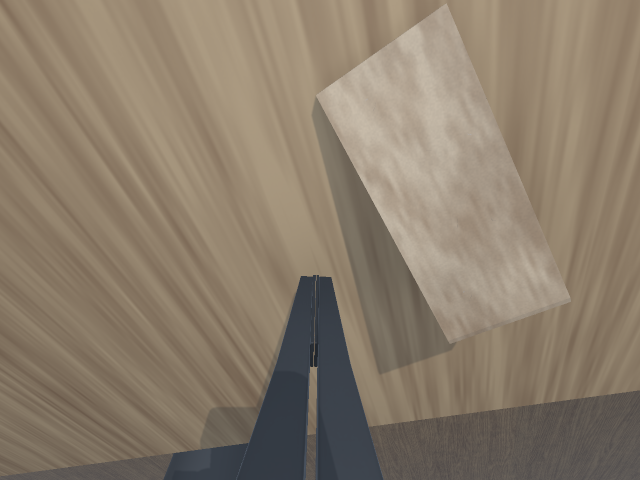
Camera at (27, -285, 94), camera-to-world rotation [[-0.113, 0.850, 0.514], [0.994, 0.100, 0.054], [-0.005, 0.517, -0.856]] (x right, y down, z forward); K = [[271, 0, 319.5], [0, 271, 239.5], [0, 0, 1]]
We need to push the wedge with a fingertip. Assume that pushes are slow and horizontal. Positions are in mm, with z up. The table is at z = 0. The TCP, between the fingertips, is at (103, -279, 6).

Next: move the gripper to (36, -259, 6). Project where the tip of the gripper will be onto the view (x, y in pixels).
(405, 121)

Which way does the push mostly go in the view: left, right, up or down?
up

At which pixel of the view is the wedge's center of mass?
(452, 223)

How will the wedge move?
It slides, and turns clockwise by about 30° (seen from above).
